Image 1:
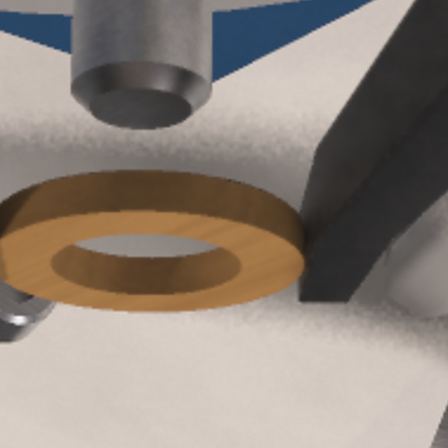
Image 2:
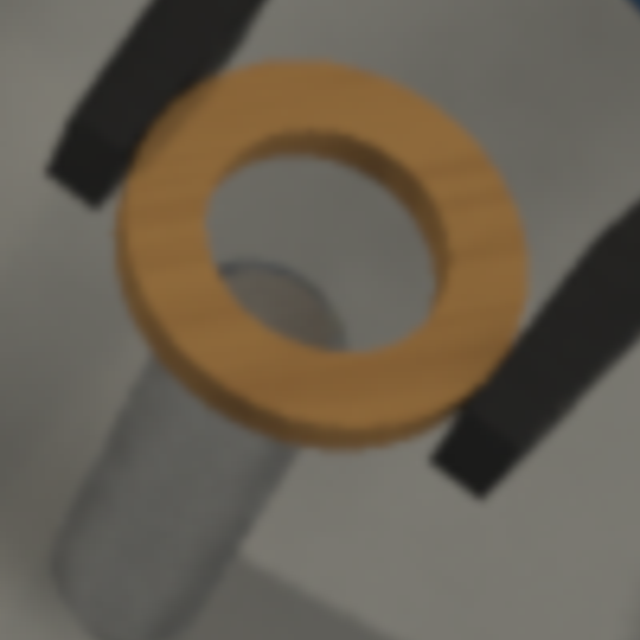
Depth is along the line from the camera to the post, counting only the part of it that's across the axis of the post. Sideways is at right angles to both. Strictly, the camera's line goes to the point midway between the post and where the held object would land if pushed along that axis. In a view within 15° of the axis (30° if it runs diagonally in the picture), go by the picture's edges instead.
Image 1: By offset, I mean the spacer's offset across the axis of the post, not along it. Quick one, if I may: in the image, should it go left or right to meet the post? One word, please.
left

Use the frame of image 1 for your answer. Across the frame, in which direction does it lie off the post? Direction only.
right

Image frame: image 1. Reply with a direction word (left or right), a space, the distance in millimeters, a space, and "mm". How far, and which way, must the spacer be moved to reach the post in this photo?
left 1 mm
